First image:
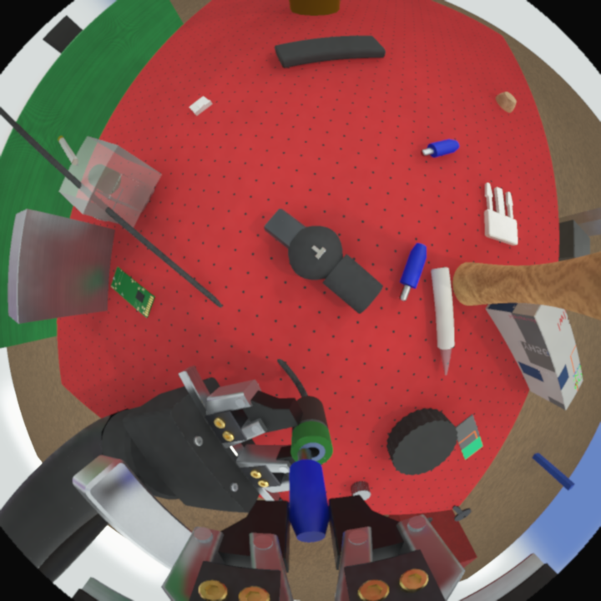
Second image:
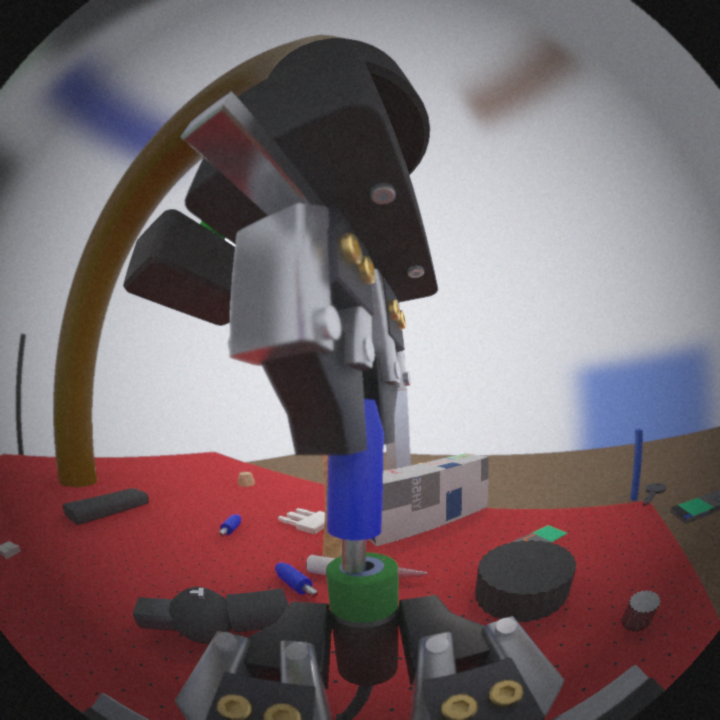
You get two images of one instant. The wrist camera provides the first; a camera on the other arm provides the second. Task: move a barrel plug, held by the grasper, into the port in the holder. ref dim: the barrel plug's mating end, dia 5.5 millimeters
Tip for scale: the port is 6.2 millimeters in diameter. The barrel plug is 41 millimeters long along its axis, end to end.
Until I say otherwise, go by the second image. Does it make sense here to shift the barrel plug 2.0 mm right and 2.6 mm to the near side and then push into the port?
No. That move goes the wrong way. Swing the barrel plug's back end 4 degrees left, pivoting on its leading end. Shift the barrel plug 2.0 mm right and 2.6 mm to the far side. Then push it straight in.
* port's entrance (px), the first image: (312, 452)
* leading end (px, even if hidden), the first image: (304, 451)
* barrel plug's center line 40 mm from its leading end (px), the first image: (310, 535)
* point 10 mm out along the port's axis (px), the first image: (313, 467)
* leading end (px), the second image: (353, 570)
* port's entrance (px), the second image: (361, 566)
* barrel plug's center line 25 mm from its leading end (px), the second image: (355, 471)
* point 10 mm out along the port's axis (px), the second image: (359, 530)
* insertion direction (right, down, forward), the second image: [0.05, 0.97, -0.24]
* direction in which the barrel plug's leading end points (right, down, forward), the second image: [-0.02, 0.97, -0.23]
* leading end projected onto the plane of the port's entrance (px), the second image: (353, 571)
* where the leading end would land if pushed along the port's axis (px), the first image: (304, 451)
